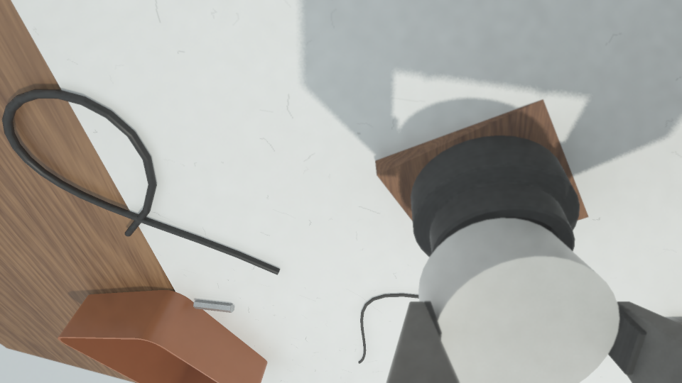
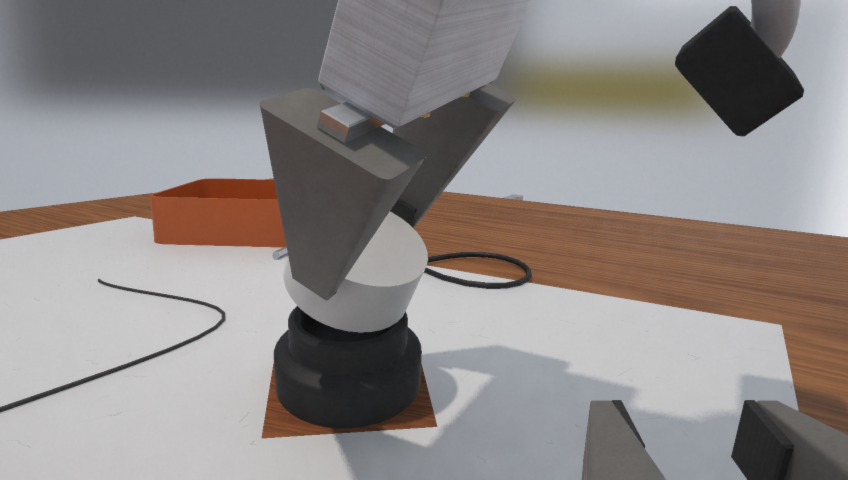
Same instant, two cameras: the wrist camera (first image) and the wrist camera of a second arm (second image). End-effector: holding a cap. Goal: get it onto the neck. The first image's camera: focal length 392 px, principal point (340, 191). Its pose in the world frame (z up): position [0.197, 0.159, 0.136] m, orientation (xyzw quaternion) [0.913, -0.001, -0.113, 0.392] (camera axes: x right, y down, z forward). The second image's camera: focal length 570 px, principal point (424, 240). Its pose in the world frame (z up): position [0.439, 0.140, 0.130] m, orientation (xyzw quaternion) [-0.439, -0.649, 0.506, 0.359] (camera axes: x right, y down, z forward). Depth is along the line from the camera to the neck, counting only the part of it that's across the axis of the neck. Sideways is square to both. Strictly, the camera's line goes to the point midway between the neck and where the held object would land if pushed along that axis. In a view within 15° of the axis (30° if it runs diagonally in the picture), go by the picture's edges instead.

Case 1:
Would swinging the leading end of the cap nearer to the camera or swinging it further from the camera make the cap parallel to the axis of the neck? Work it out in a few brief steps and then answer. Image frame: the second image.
Leading end at (347, 284)
10 mm back along its center line: (353, 267)
If it were straight, that would be at (347, 264)
The difference has a component of 2.5 px nearer to the camera
At about 0.97 px/mm, that's 2.5 / 0.97 = 2.6 mm
Its tail end leans asin(2.6 / 10) = 15° that way, so its leading end points further from the camera
Answer: Nearer
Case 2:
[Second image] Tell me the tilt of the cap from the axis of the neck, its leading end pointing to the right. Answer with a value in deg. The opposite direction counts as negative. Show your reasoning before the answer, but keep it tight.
Leading end at (347, 284)
10 mm back along its center line: (353, 267)
If it were straight, that would be at (347, 264)
The difference has a component of 6.1 px to the right
At about 2.32 px/mm, that's 6.1 / 2.32 = 2.6 mm
Its tail end leans asin(2.6 / 10) = 15° that way, so its leading end points to the left
Answer: -15
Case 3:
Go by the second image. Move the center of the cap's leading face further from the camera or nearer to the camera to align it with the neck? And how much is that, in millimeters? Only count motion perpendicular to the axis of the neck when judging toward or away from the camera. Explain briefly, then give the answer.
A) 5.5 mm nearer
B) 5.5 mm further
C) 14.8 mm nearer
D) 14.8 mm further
The second image: leading end at (347, 284), neck at (348, 315)
The first image: leading end at (494, 286), neck at (501, 255)
Let g be the gap along the axis, d the offset away from the second image's camera, and s the offset to the right in the second image
s ≈ -0.3 mm
In the second image it looks 13.6 mm out along the axis: 0.87 g + 0.49 d = 13.6
In the first image it looks -5.4 mm across the axis (right is positive): -0.99 d - 0.15 s = -5.4
Solving: g = 12.5 mm, d = 5.5 mm
Answer: A
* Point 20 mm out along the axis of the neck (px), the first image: (514, 300)
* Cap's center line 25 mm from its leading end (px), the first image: (523, 333)
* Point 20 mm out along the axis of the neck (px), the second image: (348, 274)
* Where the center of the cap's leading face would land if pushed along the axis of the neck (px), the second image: (347, 309)
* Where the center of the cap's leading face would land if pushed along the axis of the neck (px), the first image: (487, 260)
